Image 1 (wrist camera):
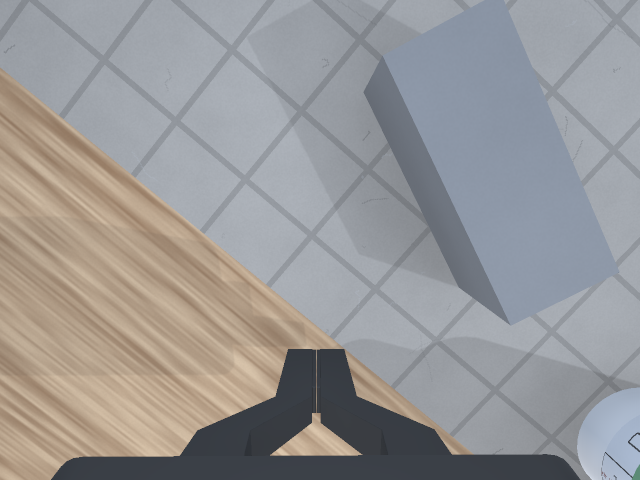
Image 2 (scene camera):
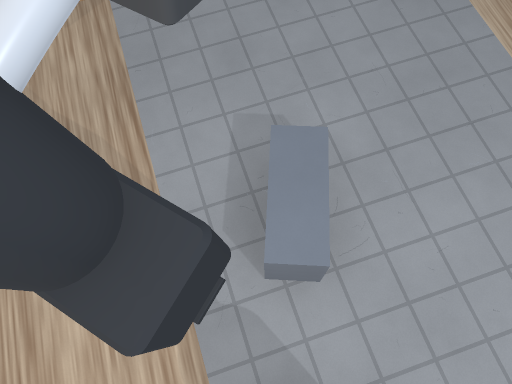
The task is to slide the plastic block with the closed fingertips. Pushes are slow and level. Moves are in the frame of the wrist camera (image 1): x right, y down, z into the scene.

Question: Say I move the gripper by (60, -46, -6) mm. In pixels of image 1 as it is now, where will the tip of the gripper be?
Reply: (484, 236)

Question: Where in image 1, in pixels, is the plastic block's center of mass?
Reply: (475, 170)

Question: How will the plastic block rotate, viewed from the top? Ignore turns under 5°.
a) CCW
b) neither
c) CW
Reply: a
